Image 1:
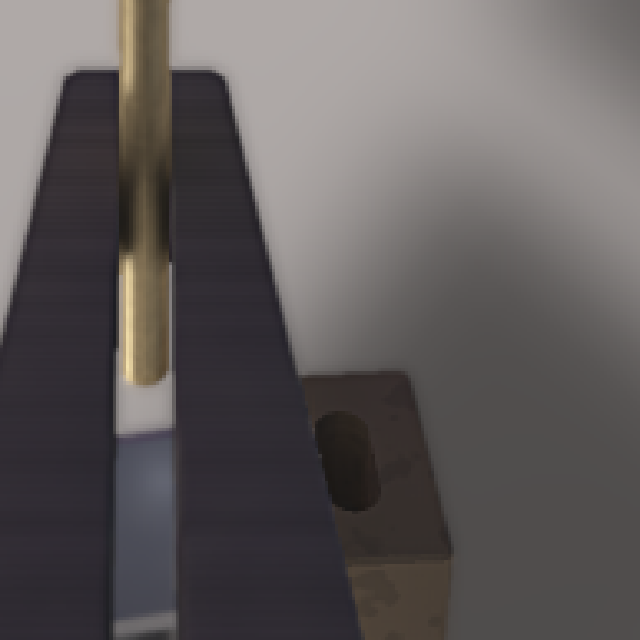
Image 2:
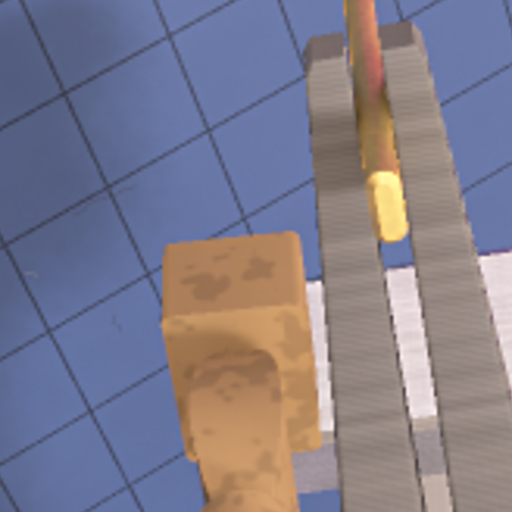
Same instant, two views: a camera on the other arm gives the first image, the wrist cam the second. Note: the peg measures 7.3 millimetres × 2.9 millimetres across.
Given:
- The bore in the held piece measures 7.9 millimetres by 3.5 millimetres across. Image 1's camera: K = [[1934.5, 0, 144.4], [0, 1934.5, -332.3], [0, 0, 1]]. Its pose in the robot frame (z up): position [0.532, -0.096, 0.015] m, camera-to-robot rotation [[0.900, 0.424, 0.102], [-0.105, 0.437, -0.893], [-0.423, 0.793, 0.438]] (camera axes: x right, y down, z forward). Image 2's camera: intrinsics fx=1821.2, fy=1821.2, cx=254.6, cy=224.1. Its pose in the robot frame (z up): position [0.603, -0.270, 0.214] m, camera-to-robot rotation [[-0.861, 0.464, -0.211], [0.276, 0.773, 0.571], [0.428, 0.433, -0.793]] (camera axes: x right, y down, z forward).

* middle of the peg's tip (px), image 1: (144, 349)
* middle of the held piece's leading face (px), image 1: (347, 460)
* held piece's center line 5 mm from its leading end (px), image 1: (343, 518)
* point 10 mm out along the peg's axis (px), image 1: (144, 467)
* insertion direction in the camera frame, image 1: [0.00, -0.90, -0.44]
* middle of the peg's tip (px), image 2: (387, 212)
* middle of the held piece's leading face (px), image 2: (241, 309)
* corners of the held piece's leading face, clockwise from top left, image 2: (161, 242), (298, 227), (316, 372), (188, 385)
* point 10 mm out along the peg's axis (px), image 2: (397, 288)
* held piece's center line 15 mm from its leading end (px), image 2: (245, 441)
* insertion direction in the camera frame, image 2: [-0.02, -0.59, 0.81]
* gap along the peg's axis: 7 mm
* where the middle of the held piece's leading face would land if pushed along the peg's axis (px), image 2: (240, 253)
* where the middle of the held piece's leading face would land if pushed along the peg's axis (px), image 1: (352, 373)
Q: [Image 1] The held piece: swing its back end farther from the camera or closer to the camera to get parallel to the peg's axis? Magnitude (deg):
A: 1 degree farther
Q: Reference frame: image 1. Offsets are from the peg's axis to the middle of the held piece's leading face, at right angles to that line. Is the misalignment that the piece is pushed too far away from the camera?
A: No
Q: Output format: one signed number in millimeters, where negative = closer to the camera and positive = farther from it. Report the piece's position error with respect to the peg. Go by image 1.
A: -1
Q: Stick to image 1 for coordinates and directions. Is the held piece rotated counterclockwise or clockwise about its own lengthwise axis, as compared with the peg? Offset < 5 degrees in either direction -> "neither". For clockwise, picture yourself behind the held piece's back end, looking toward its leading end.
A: neither
